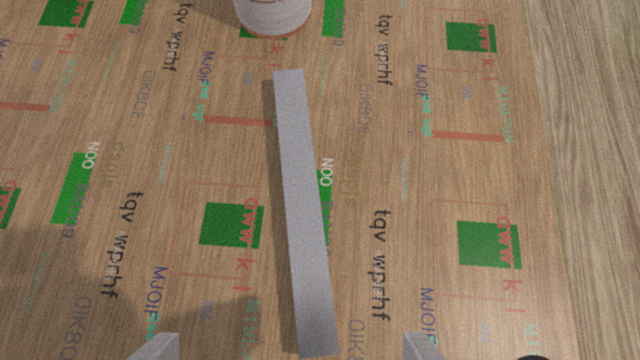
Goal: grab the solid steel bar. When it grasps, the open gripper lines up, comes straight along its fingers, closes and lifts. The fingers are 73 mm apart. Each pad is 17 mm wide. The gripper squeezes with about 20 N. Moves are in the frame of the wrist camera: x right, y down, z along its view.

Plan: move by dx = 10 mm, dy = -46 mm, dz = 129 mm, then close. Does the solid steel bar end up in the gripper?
Yes
